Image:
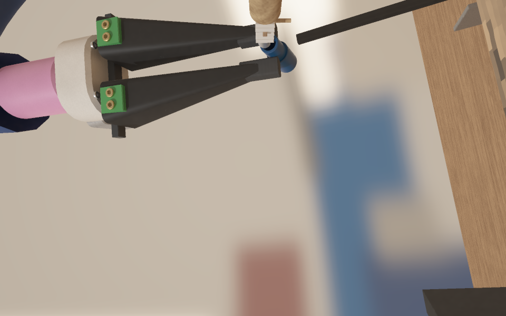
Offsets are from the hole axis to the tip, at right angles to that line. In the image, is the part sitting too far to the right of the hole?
No
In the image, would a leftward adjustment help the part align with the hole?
No
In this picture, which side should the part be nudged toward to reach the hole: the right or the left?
It should be nudged toward the right.
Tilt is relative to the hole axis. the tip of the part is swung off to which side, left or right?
left
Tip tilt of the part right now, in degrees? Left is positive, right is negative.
+21.3°
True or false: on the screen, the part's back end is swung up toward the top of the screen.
True
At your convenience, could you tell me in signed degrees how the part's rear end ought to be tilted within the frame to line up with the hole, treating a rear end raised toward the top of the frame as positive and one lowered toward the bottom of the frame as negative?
-7.0°
